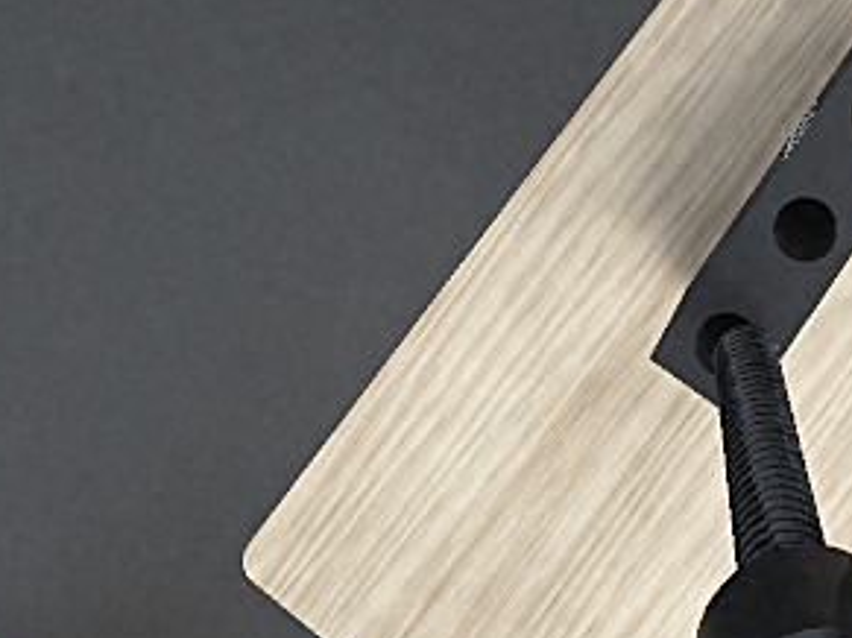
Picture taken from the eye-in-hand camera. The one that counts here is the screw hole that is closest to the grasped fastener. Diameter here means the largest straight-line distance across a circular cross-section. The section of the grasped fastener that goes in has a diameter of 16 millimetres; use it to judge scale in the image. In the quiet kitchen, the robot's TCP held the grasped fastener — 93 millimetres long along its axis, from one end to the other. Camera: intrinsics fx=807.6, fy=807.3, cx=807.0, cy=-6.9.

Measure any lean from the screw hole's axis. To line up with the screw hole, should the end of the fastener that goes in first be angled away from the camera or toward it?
away
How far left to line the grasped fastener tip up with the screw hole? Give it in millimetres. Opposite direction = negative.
5
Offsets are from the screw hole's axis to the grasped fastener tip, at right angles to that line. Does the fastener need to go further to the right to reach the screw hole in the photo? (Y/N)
N
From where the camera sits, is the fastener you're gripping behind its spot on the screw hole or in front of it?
In front
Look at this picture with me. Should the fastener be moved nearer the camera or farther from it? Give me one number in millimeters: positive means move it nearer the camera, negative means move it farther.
-3 mm
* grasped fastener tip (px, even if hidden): (745, 352)
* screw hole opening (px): (726, 345)
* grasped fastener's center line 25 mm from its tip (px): (756, 417)
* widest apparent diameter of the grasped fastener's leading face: 60 px
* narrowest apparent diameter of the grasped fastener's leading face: 53 px
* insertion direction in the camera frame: [0.02, 0.04, 1.00]
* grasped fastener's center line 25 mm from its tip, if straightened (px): (733, 399)
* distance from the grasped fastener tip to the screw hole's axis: 6 mm
